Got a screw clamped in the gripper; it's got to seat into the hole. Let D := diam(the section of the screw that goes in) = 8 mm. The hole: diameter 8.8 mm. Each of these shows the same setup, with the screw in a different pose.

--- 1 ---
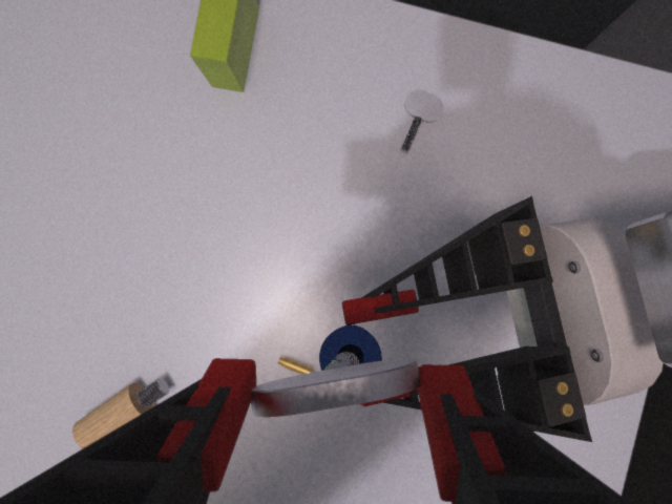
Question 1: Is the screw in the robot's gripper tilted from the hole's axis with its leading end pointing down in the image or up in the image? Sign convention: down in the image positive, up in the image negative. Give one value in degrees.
+0.1

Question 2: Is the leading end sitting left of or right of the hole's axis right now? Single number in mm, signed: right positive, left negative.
-1

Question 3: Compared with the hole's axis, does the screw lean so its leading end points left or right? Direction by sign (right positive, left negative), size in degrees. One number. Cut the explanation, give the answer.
+2.1

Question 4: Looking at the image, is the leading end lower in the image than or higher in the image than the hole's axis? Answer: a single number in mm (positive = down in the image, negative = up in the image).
+1

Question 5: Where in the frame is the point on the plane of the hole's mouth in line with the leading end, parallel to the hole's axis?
x=347, y=361

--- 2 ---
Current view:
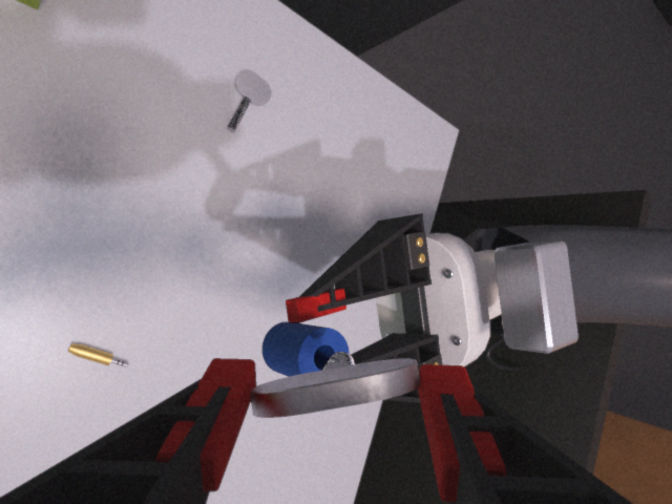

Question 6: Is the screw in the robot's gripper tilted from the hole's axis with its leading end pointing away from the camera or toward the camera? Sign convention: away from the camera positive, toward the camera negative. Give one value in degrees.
+34.1

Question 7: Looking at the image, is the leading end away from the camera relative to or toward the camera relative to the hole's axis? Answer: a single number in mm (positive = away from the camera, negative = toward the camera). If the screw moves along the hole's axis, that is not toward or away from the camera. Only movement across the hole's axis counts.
-7

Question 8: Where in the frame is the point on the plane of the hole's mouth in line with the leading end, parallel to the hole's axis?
x=308, y=355

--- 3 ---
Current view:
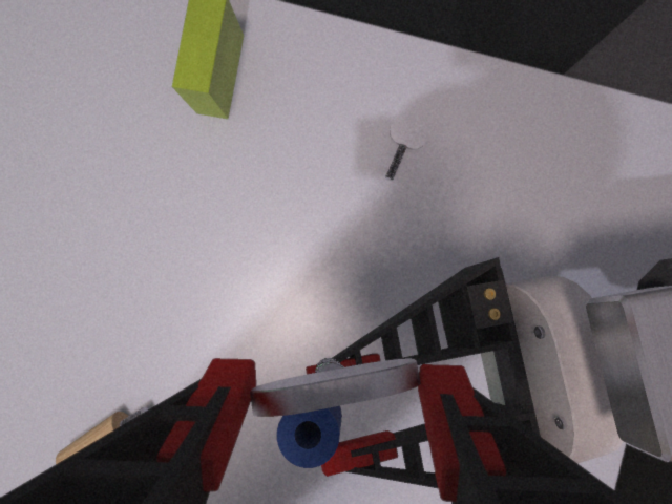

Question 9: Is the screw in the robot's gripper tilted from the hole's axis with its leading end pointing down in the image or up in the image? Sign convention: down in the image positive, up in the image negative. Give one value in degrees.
+2.5

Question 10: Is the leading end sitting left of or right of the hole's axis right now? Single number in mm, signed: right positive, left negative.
+7

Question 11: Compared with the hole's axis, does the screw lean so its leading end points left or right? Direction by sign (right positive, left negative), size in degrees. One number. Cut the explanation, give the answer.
-5.0

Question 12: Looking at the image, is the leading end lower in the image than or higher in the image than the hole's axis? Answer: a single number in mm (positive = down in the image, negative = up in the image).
-22

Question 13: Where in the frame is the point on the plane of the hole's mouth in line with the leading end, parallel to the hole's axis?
x=330, y=366

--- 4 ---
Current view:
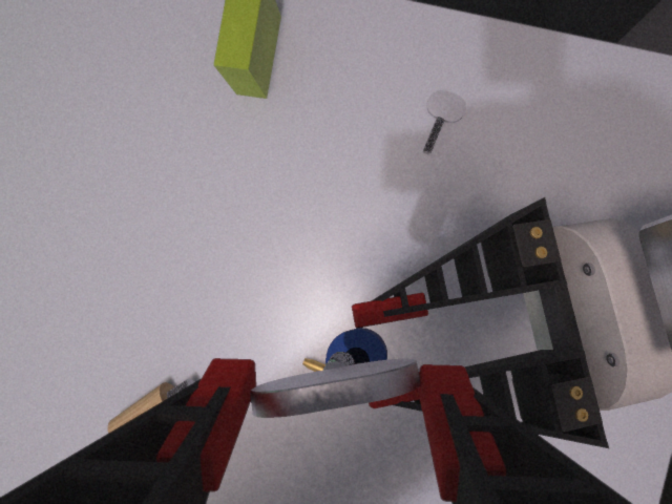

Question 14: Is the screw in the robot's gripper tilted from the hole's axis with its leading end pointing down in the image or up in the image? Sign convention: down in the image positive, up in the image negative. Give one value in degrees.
-0.1

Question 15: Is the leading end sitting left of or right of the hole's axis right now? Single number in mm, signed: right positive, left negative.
-3

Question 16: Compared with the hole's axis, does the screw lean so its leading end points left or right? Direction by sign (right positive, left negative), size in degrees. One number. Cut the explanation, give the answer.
-4.1

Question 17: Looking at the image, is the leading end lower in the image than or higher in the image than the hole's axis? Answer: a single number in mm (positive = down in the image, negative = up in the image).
0

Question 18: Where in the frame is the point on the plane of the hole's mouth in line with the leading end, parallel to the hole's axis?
x=345, y=360

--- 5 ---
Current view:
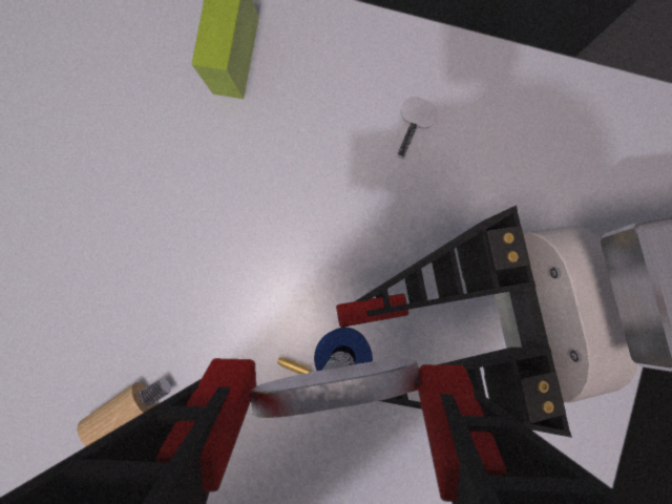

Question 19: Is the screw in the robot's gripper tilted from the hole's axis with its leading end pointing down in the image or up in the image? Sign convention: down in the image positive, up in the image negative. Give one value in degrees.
0.0

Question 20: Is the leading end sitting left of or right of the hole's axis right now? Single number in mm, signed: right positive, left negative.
0

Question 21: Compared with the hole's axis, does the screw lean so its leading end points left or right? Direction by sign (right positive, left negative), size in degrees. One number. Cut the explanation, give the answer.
0.0

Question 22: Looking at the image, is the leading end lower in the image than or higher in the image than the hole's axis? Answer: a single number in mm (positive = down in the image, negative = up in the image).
0

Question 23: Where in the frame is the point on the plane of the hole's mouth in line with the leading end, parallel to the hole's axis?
x=343, y=358

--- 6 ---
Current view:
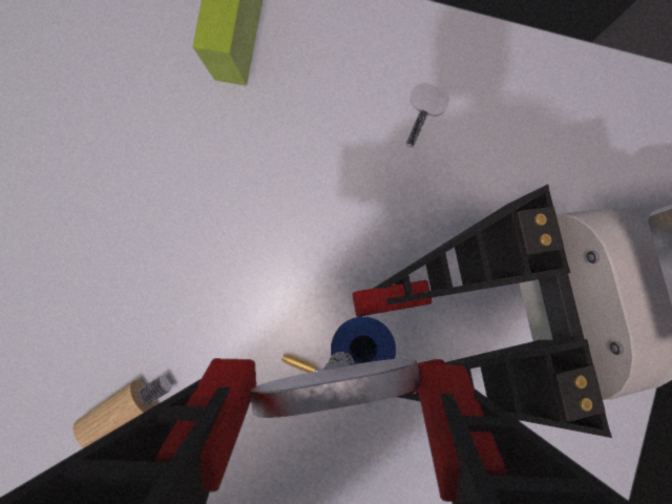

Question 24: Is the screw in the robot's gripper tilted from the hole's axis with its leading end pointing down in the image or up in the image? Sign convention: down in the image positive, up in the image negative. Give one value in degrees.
0.0

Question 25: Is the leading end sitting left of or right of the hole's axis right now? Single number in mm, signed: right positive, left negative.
-7

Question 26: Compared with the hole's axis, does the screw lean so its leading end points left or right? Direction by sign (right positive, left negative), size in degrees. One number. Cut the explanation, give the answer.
0.0

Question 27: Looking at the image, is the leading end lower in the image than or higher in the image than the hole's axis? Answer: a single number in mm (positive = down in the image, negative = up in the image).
+4

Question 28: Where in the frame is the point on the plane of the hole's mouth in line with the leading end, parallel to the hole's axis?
x=341, y=362

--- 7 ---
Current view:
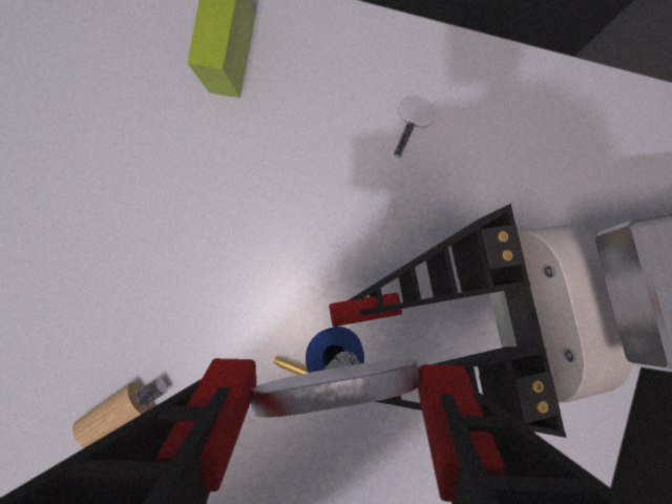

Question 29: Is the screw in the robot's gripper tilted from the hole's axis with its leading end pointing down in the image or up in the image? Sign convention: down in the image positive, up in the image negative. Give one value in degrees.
-0.1

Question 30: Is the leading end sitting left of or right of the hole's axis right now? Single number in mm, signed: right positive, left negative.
+4

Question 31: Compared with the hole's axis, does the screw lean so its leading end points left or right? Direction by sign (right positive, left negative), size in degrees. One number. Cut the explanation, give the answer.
+2.0

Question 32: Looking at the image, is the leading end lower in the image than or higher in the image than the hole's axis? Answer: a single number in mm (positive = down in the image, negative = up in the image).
0

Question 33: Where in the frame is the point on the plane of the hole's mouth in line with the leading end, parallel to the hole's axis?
x=347, y=358

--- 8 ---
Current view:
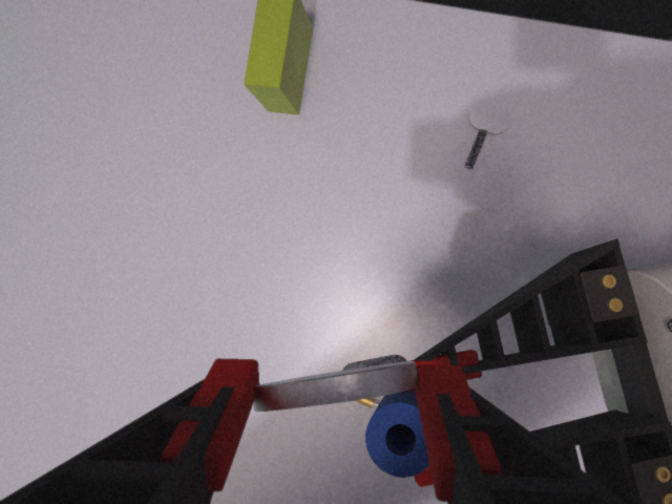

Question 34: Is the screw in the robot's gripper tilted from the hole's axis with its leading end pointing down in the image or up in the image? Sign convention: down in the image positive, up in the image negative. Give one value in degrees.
+0.5

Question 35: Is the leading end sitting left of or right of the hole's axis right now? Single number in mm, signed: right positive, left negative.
-1

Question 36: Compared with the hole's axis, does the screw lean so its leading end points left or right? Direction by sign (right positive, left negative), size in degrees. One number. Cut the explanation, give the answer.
+13.3

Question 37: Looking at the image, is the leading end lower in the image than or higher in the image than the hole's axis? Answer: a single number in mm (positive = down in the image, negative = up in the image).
-20

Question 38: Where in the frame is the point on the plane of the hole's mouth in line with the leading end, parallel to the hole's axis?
x=397, y=367
